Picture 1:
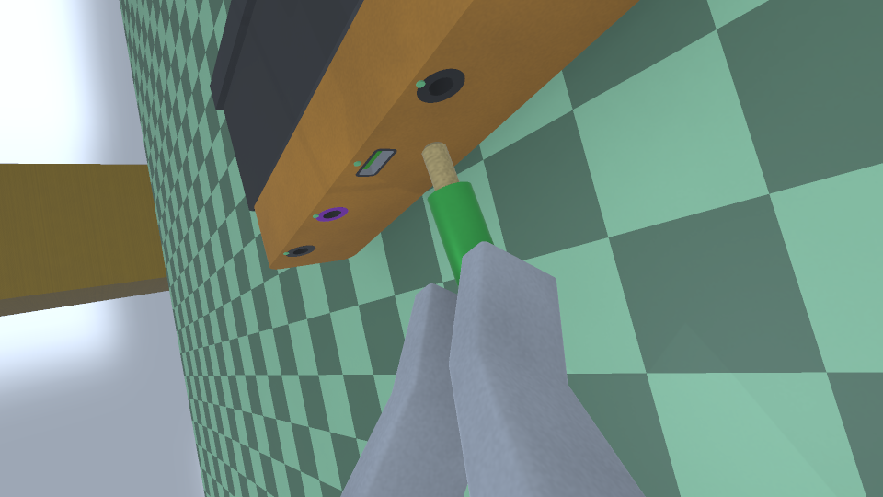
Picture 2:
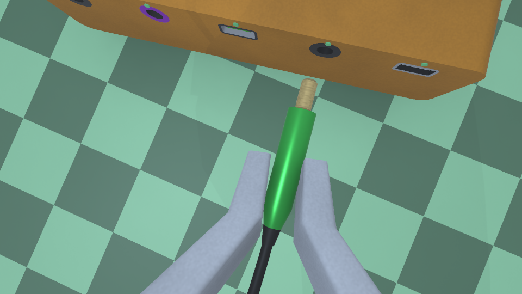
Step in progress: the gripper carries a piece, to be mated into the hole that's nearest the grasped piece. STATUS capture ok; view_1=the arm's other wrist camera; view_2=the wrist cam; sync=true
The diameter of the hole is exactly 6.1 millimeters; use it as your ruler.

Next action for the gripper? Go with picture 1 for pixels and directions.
Move the piece 6.4 mm right and 2.2 mm away from the camera. Then push it straight in.
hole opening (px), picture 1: (441, 86)
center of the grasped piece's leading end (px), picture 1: (432, 146)
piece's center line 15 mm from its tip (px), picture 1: (455, 210)
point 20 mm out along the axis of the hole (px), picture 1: (471, 164)
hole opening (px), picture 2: (324, 50)
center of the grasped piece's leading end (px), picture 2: (310, 80)
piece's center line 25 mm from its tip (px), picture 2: (291, 151)
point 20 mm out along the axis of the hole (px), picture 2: (312, 103)
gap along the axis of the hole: 13.8 mm
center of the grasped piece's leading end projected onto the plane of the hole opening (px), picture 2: (319, 41)
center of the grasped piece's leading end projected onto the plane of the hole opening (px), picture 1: (412, 92)

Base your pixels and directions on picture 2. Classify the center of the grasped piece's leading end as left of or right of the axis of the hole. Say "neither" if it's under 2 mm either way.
left

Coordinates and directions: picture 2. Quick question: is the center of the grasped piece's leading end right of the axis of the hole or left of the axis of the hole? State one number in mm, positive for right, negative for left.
-2.6
